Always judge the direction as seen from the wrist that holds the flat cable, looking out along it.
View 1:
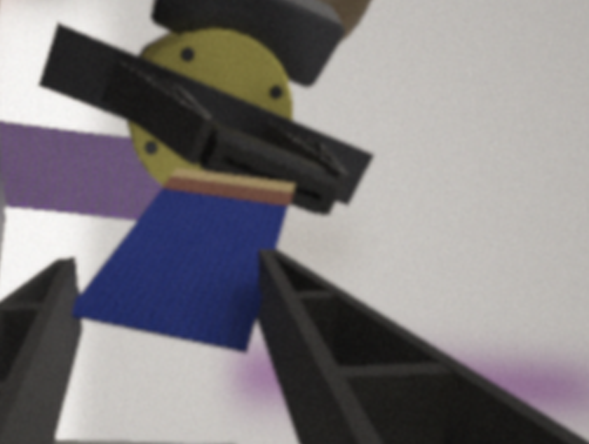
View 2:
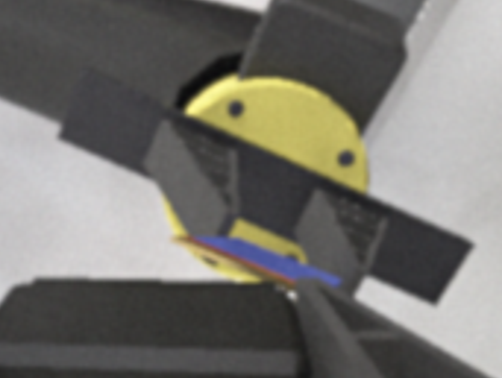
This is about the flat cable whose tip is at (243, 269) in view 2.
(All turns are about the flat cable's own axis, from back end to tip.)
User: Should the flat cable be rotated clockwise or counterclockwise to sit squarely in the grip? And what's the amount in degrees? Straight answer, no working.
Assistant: 3° counterclockwise
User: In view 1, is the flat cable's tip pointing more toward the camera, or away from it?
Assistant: away
